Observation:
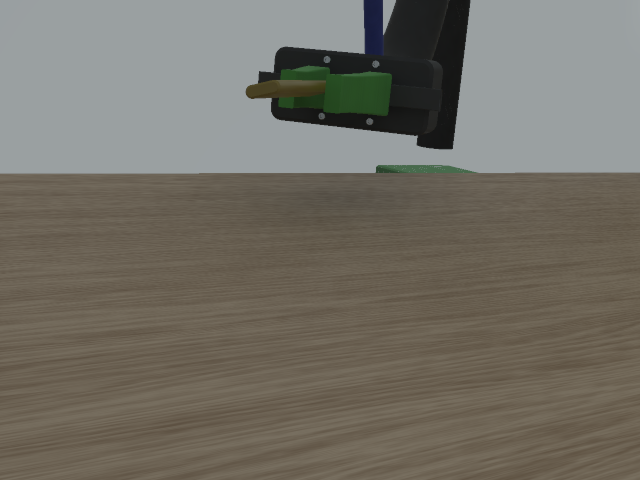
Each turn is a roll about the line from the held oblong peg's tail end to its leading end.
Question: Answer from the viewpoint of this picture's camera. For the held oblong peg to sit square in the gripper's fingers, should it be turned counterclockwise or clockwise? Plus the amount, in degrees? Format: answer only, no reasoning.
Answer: clockwise, 17°
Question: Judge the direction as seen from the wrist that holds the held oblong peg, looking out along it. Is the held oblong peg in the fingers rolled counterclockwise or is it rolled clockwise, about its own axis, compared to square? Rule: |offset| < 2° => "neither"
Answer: clockwise
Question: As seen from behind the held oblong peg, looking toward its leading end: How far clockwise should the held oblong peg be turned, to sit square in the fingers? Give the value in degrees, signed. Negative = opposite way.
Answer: -17
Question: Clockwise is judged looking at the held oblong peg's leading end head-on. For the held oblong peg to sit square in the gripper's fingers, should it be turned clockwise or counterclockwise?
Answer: clockwise
